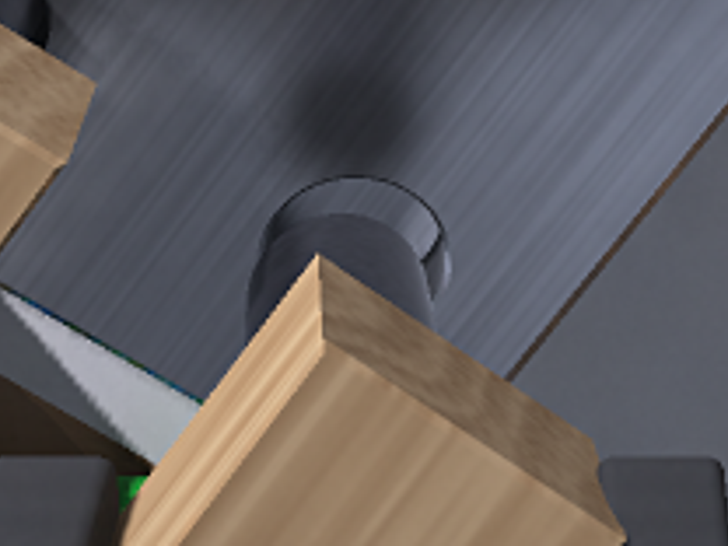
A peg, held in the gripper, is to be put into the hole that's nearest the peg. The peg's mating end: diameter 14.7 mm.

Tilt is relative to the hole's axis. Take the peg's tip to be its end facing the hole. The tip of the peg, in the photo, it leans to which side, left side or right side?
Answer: left

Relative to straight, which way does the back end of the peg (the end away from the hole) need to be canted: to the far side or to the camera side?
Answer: Far side

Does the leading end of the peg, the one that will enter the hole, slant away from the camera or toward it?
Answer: away

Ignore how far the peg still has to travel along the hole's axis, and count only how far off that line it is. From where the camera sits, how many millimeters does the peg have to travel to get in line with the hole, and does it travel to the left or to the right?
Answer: 1.2 mm, to the right

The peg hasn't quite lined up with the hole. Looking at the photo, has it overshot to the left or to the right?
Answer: It has overshot to the left.

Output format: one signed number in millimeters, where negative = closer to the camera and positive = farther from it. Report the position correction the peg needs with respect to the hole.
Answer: 5.7

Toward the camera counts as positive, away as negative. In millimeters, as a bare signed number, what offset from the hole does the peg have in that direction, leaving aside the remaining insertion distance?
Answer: 5.7

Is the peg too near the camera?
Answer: Yes
